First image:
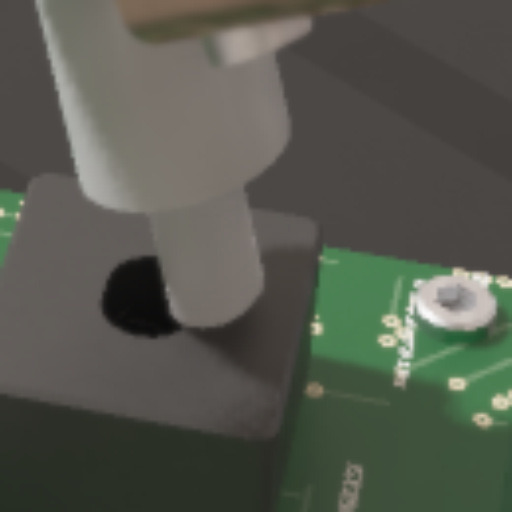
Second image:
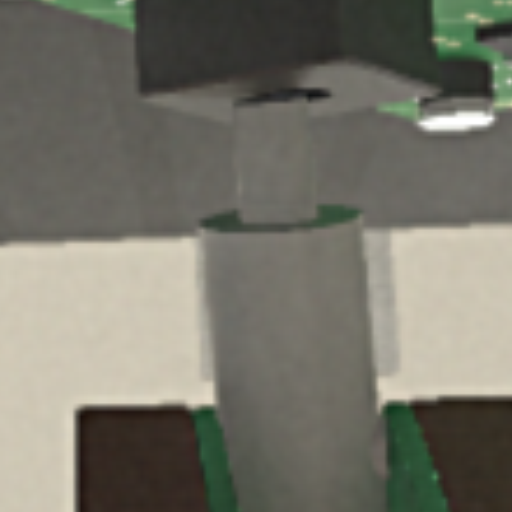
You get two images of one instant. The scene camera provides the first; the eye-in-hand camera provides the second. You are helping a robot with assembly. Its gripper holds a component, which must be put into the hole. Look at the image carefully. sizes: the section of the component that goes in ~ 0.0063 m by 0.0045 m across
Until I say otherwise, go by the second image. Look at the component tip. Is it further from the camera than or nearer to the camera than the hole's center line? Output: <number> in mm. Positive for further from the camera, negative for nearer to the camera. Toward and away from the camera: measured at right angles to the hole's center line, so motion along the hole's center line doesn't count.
-4
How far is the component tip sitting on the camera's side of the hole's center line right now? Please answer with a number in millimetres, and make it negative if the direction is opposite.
4
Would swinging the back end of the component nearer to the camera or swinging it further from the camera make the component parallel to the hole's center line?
nearer
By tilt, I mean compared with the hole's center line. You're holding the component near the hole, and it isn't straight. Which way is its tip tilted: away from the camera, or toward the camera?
toward
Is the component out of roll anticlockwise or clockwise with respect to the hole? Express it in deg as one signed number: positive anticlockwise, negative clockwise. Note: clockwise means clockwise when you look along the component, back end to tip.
-21
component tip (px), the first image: [219, 300]
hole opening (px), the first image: [150, 296]
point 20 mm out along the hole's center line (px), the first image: [174, 20]
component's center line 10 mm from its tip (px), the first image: [184, 148]
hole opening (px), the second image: [289, 97]
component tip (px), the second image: [268, 99]
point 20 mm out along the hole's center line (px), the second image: [306, 340]
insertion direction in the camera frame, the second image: [-0.02, -0.97, 0.26]
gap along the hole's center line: 1 mm
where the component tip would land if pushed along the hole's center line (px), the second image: [267, 89]
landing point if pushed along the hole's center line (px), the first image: [218, 311]
